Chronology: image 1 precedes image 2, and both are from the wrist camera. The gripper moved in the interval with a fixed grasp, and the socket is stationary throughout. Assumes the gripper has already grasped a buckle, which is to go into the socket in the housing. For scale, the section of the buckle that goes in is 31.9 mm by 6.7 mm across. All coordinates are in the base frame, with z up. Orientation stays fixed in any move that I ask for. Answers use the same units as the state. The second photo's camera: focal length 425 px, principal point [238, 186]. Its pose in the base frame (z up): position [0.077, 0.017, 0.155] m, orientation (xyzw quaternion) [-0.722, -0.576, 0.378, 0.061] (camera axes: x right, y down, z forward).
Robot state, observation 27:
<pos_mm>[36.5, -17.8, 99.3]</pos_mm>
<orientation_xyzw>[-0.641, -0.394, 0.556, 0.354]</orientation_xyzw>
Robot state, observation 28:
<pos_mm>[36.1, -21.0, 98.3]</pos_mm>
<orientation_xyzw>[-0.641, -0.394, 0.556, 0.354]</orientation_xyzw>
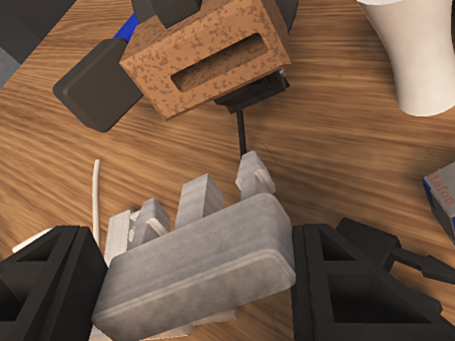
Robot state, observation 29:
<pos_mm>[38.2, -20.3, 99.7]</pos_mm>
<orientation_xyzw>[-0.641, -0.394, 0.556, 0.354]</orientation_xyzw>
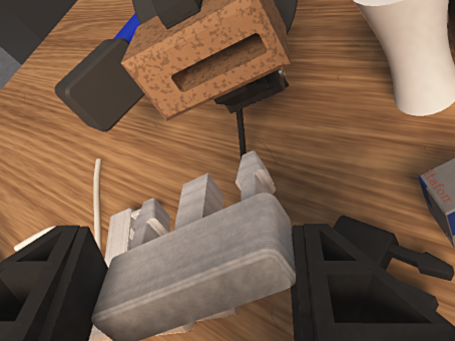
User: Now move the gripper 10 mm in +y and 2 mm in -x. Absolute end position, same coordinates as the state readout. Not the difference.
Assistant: [36.2, -10.3, 99.7]
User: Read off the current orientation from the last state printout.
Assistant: [-0.641, -0.394, 0.556, 0.354]
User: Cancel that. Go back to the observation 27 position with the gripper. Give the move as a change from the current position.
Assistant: [-1.7, 2.5, -0.4]
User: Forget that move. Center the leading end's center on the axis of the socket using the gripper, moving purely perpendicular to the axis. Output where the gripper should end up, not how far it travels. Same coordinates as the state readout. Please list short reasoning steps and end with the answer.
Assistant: Now at [38.2, -20.3, 99.7]
Move by [0.2, -1.5, -1.5]
x: 38.2 + 0.2 = 38.4
y: -20.3 - 1.5 = -21.8
z: 99.7 - 1.5 = 98.2
So: [38.4, -21.8, 98.2]
